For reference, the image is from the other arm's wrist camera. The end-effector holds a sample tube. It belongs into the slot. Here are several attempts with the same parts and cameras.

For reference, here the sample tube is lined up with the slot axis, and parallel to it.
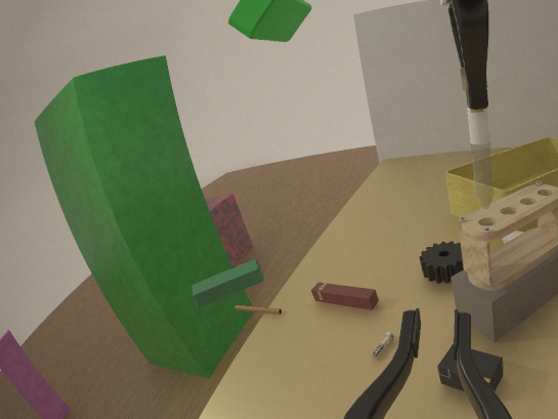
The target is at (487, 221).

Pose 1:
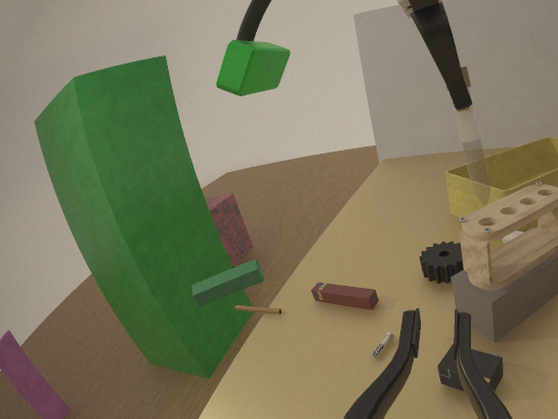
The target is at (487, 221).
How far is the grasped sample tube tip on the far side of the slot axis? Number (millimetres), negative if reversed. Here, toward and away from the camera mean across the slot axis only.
5.4

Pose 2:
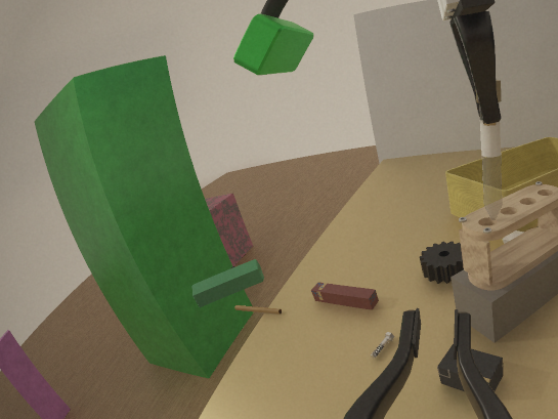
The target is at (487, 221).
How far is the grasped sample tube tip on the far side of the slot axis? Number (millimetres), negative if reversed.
0.4

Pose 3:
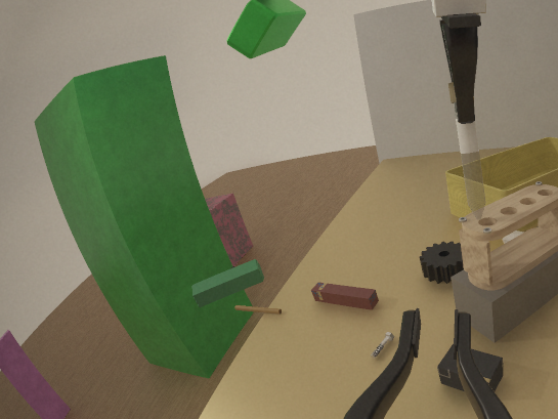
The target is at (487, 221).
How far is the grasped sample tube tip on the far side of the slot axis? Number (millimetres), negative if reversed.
0.3

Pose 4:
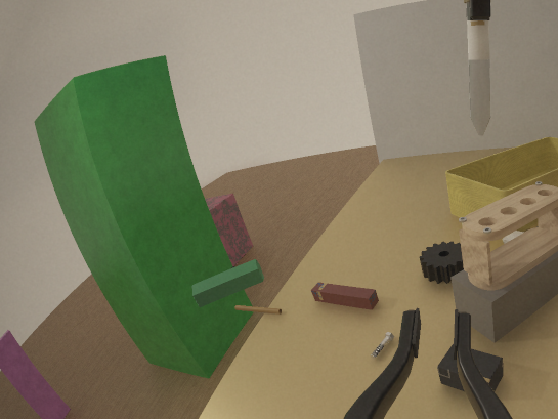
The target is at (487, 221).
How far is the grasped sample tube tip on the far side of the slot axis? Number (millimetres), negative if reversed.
-5.9

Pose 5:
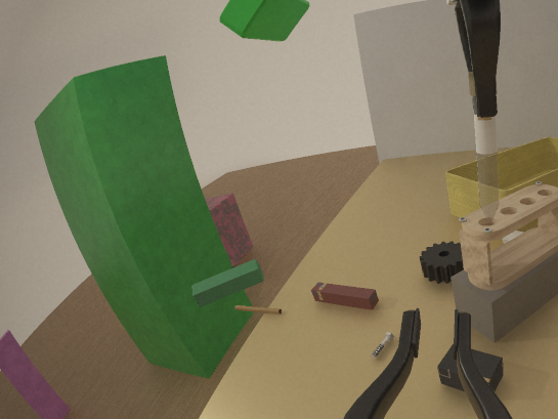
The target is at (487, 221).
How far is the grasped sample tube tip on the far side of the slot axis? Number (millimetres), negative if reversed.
-14.8
